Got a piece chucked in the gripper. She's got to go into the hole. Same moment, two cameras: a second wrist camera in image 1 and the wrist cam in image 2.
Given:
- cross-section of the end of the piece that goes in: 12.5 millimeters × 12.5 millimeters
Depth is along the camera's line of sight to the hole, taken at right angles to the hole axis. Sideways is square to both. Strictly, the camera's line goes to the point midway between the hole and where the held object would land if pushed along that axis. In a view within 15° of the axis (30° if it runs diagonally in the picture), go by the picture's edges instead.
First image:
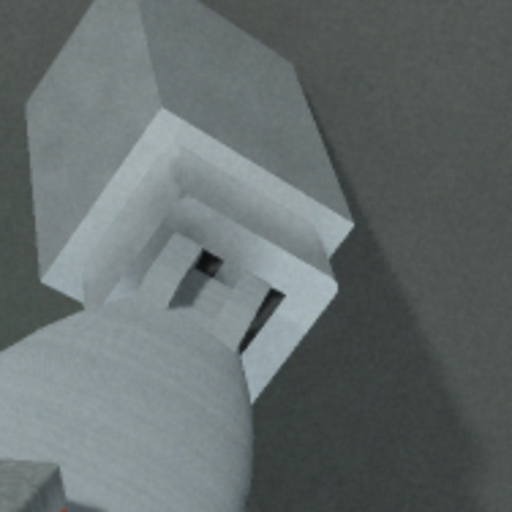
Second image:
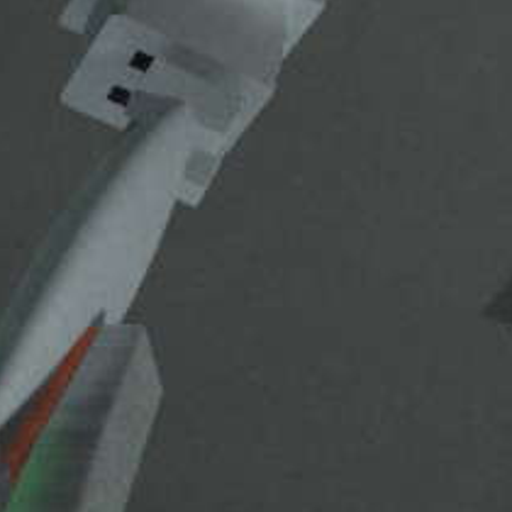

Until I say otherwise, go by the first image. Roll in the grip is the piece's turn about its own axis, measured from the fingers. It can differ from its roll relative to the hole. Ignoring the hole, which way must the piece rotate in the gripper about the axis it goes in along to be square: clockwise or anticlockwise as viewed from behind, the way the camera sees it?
anticlockwise

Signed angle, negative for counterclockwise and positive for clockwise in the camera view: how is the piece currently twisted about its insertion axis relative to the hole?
-10°

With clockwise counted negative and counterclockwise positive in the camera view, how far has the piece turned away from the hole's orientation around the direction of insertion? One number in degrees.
+10°

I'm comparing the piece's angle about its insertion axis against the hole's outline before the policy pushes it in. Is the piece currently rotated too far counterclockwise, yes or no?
Yes.

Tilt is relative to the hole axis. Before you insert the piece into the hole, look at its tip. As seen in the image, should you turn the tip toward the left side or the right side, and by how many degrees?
The left side, 21 degrees

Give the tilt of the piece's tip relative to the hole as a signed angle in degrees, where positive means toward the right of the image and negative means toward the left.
+21°

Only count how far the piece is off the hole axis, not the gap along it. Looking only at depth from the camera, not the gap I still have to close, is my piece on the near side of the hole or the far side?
It's on the near side.

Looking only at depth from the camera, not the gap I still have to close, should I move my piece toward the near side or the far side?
Toward the far side.

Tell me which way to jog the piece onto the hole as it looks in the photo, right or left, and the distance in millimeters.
Right, 0.7 millimeters

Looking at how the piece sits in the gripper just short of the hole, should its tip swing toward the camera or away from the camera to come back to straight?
Its tip should swing 3° toward the camera.

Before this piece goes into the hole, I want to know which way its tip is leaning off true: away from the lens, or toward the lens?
Away from the lens
